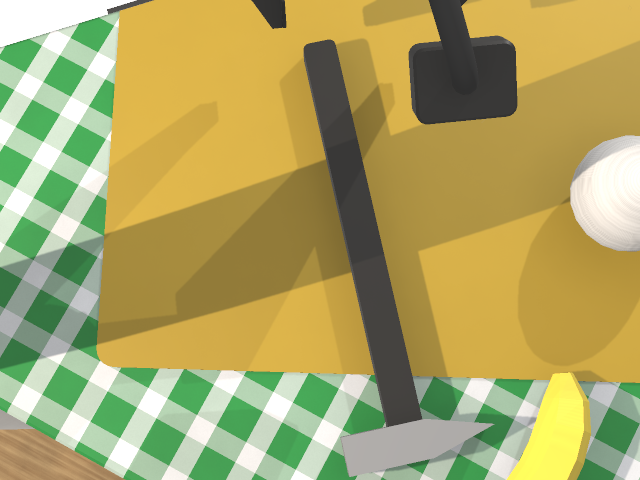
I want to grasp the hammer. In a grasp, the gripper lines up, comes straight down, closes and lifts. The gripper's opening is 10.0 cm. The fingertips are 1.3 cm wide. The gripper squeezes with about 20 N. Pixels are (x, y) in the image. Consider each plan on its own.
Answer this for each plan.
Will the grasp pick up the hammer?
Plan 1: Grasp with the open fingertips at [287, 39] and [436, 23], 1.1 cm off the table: No.
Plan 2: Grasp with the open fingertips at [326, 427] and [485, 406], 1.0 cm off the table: Yes.
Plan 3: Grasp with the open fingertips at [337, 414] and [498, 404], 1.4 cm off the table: Yes.
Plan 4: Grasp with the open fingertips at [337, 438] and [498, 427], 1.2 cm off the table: Yes.
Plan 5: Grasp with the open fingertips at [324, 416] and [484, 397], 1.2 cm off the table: Yes.
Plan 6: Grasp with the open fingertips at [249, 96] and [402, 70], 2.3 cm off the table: No.
